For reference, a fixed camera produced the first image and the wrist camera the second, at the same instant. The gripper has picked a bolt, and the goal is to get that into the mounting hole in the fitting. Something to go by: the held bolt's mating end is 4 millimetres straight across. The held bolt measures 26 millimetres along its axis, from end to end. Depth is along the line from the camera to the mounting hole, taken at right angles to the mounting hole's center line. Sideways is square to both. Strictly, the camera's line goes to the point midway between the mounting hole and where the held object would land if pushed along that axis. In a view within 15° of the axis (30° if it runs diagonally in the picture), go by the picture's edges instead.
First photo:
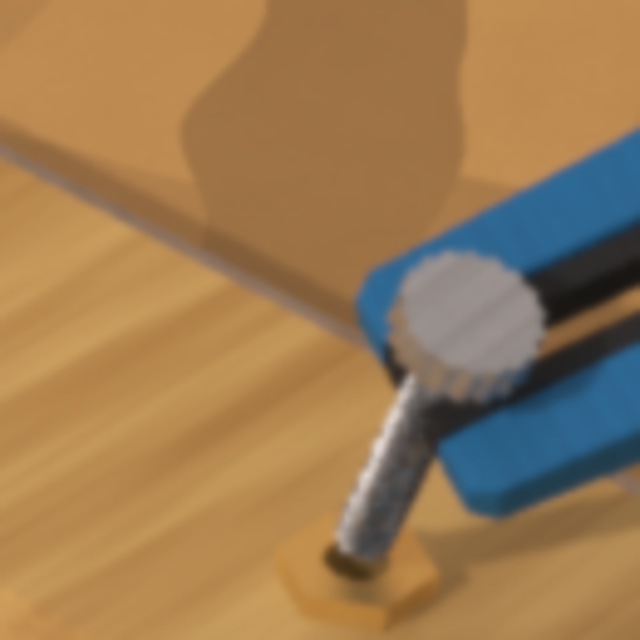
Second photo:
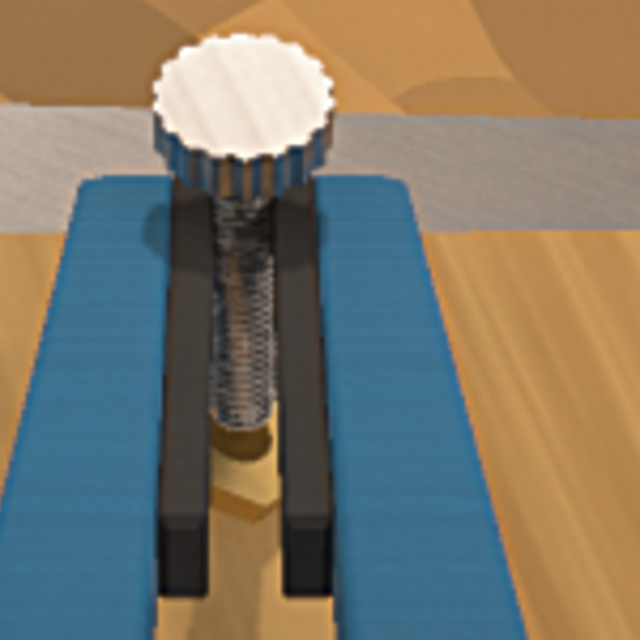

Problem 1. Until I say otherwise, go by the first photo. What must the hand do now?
Swing the bolt's top 12° left and 18° farther from the camera, pivoting on its leading end. Then guide it straight in.
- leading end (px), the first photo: (363, 537)
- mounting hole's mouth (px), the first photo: (357, 559)
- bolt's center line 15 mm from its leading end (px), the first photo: (426, 408)
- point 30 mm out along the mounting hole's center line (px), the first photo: (393, 180)
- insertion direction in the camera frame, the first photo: [-0.05, 0.88, 0.48]
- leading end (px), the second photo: (242, 407)
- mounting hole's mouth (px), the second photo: (237, 431)
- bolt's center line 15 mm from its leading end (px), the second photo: (242, 233)
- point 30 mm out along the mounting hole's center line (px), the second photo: (448, 92)
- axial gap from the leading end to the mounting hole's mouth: 0.22 cm
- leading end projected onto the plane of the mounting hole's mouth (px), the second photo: (228, 428)
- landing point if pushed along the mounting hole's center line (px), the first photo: (360, 564)
